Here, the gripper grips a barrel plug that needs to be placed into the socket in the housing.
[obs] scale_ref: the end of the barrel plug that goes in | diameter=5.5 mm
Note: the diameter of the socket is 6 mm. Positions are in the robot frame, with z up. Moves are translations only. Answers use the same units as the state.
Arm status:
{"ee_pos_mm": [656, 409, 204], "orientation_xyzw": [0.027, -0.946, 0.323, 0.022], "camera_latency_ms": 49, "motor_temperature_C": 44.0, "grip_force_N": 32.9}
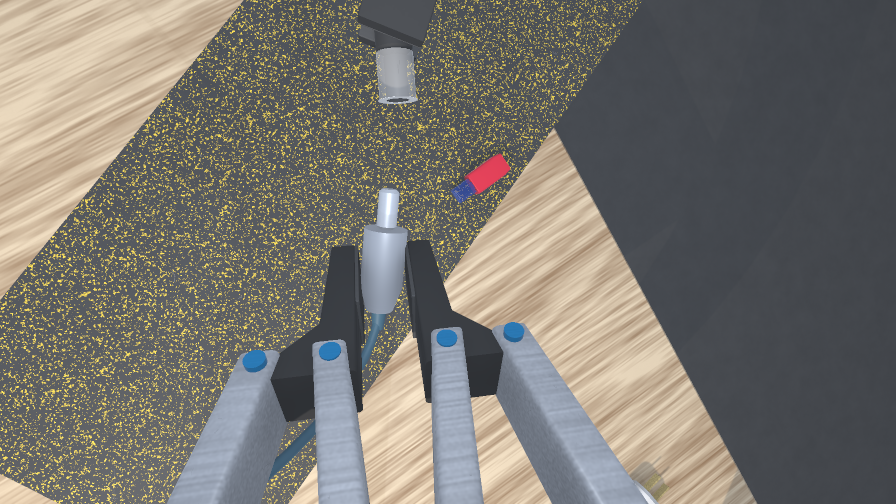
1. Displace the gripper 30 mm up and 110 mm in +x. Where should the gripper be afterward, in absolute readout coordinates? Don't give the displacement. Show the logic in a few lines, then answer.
Now at [656, 409, 204]
Move by [110, 0, 30]
x: 656 + 110 = 766
y: 409 + 0 = 409
z: 204 + 30 = 234
=> [766, 409, 234]
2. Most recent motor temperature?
44.0 C
